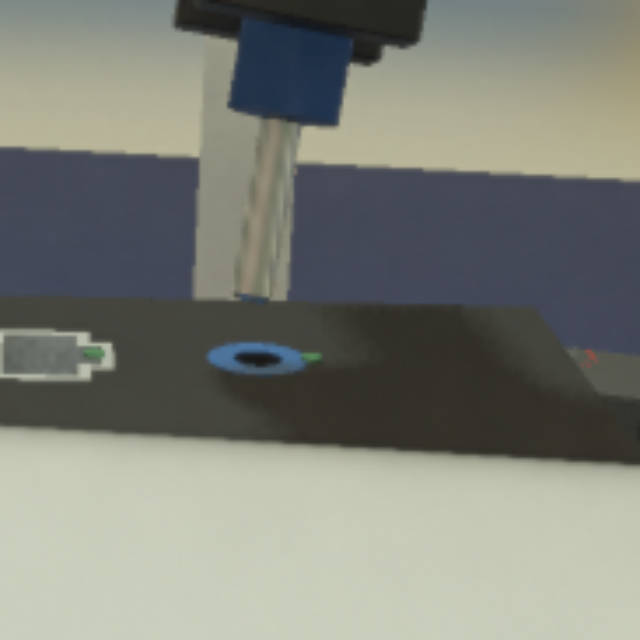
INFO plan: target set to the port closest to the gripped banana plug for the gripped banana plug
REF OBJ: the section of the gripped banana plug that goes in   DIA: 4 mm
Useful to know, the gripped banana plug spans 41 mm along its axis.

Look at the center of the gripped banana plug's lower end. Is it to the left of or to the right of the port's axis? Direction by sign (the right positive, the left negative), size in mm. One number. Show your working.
Leading end at (250, 301), port at (257, 359)
Gap along the axis ≈ 4.8 mm
Pushed straight in, it lands at (247, 348)
Its miss has a component of 10.7 px to the left
Scale that way ≈ 10.39 px/mm
Offset = 10.7 / 10.39 = 1.0 mm
Answer: -1.0
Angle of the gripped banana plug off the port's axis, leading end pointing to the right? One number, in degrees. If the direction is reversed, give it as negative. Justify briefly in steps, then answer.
Leading end at (250, 301)
20 mm back along its center line: (286, 95)
If it were straight, that would be at (261, 95)
The difference has a component of 25.1 px to the right
At about 10.58 px/mm, that's 25.1 / 10.58 = 2.4 mm
Its upper end leans asin(2.4 / 20) = 7° that way, so its leading end points to the left
Answer: -7
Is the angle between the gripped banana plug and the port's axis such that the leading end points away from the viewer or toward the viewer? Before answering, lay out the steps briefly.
If it were straight, the gripped banana plug would be seen about 73° from end-on
It's seen about 91° from end-on
Its upper end leans 91 - 73 = 18° away from the viewer, so its leading end points toward the viewer
Answer: Toward
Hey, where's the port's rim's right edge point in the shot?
(282, 360)
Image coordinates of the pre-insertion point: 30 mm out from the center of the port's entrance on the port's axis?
(275, 46)
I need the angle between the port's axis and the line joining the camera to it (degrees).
72
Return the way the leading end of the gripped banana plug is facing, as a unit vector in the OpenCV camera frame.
[-0.17, 0.98, 0.03]
